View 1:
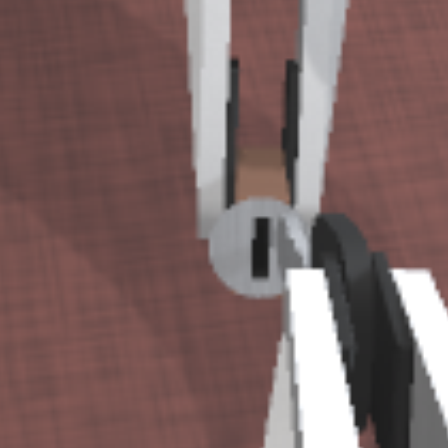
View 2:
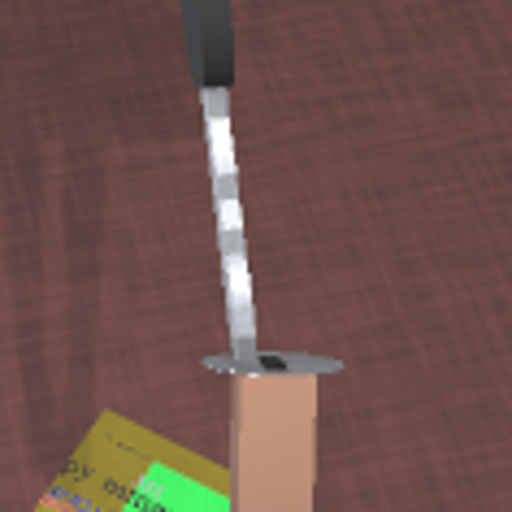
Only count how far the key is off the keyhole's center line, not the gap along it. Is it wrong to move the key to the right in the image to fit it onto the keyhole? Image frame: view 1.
Yes
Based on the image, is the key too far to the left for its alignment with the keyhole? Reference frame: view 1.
No
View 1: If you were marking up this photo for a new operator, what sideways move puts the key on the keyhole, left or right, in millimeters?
Left, 3 mm
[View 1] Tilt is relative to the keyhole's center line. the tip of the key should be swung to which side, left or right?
right
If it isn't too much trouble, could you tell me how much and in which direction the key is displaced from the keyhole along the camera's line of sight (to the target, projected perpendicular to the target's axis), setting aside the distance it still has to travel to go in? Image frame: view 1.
2 mm toward the camera
